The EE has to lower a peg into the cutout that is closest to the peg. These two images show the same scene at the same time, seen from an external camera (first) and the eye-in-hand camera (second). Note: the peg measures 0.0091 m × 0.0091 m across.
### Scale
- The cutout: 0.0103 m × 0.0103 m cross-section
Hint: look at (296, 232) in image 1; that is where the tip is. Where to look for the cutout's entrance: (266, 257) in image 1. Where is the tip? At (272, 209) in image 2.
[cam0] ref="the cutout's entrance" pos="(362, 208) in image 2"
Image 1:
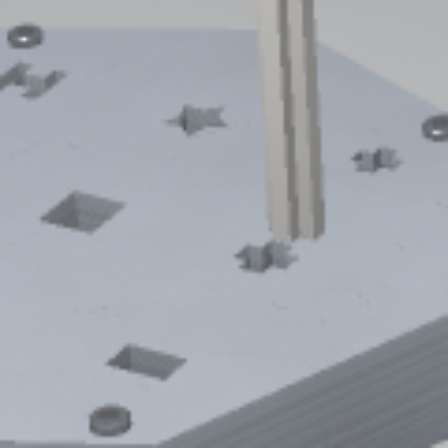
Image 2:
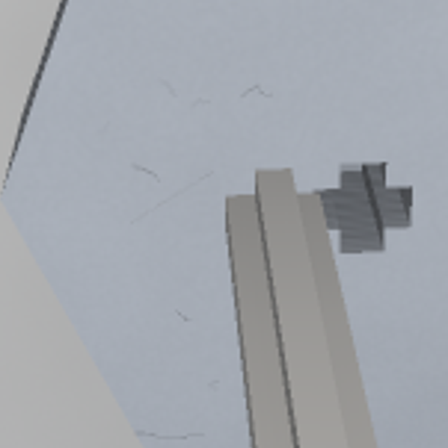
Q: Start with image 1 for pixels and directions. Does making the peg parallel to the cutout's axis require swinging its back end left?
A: yes
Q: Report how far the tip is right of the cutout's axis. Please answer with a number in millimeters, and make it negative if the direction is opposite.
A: 5
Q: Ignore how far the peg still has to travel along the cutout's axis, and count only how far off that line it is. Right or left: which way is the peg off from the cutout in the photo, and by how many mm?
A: Right, 5 mm
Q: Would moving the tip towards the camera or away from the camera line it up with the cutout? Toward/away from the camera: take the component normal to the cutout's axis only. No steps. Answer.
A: away
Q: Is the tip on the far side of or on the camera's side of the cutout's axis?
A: camera's side
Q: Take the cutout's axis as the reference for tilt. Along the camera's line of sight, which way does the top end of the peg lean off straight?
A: Away from the camera
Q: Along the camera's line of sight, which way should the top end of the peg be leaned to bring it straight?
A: Toward the camera
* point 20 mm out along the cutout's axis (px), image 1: (256, 153)
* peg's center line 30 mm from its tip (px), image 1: (287, 64)
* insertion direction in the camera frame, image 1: [0.10, 0.89, 0.45]
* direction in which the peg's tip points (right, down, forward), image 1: [0.07, 0.93, 0.37]
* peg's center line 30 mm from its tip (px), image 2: (304, 395)
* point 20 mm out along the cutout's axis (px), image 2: (386, 298)
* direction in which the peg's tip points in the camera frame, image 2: [-0.06, -0.57, 0.82]
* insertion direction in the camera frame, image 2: [-0.03, -0.49, 0.87]
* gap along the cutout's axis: 10 mm
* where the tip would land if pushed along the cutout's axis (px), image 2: (266, 169)
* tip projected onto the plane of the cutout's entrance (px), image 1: (301, 283)
